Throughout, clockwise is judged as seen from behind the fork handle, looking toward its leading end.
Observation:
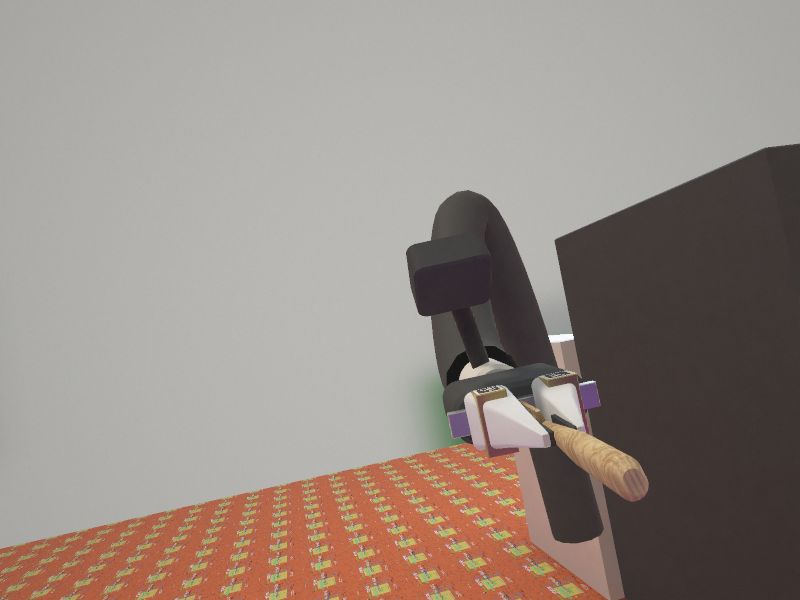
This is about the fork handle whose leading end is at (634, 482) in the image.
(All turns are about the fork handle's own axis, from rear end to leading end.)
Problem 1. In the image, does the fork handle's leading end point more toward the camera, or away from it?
toward
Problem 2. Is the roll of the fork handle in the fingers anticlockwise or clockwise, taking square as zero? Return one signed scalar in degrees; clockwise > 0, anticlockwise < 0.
15
